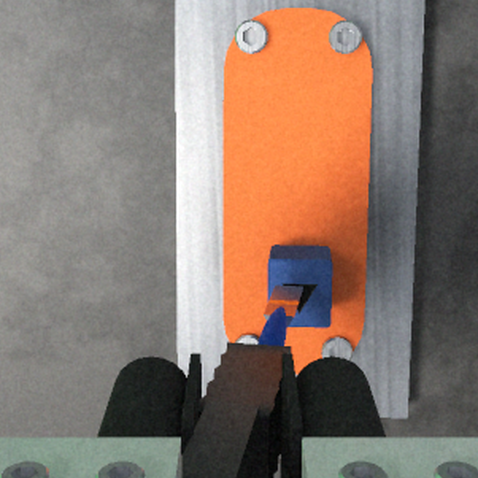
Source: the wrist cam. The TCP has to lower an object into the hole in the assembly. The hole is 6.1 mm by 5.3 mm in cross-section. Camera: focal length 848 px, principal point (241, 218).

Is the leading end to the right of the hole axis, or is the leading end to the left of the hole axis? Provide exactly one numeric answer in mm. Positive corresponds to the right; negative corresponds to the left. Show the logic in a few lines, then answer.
Leading end at (289, 293), hole at (299, 294)
Gap along the axis ≈ 5.2 mm
Pushed straight in, it lands at (289, 286)
Its miss has a component of 9.9 px to the left
Scale that way ≈ 5.32 px/mm
Offset = 9.9 / 5.32 = 1.9 mm
Answer: -1.9

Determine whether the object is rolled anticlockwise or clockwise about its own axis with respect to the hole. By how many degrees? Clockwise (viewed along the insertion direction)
0 degrees

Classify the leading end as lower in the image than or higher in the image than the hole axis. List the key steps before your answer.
Leading end at (289, 293), hole at (299, 294)
Gap along the axis ≈ 5.2 mm
Pushed straight in, it lands at (289, 286)
Its miss has a component of 7.5 px toward the top of the picture
Scale that way ≈ 5.16 px/mm
Offset = 7.5 / 5.16 = 1.5 mm
Answer: higher

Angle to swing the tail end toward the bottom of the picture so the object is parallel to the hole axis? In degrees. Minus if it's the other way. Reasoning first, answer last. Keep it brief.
Leading end at (289, 293)
50 mm back along its center line: (244, 421)
If it were straight, that would be at (283, 395)
The difference has a component of 28.3 px toward the bottom of the picture
At about 7.58 px/mm, that's 28.3 / 7.58 = 3.7 mm
Its tail end leans asin(3.7 / 50) = 4° that way, so its leading end points toward the top of the picture
Answer: -4

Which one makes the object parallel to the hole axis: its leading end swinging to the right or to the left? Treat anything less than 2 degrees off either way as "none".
left

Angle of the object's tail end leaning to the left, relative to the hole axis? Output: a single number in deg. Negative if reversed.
6
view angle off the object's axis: 20 degrees
